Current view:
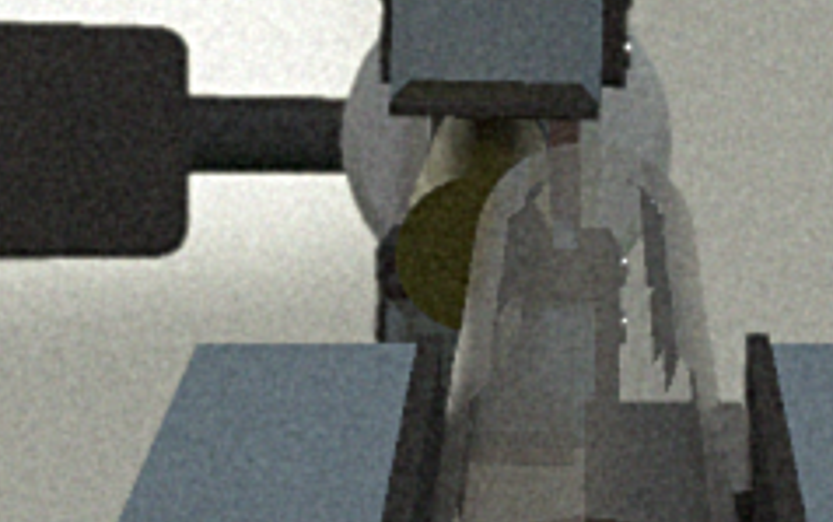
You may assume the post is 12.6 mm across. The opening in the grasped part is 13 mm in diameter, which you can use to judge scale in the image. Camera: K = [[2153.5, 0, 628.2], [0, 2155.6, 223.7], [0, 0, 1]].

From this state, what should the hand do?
Tilt the grasped part's rear end 11° up in the image, pivoting on its leading end. Shift the grasped part 8.7 mm left and 0.9 mm down in the image. Then slide it straight on.
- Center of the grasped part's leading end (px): [586, 246]
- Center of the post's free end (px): [475, 255]
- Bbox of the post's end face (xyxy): [396, 177, 553, 332]
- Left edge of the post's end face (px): [395, 255]
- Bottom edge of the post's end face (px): [476, 332]
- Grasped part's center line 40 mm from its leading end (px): [584, 473]

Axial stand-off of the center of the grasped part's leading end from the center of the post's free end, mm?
Hard to tell from nearly end-on: roughly 0 to 7 mm. A side view would settle it.
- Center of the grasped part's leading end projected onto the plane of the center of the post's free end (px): [585, 242]
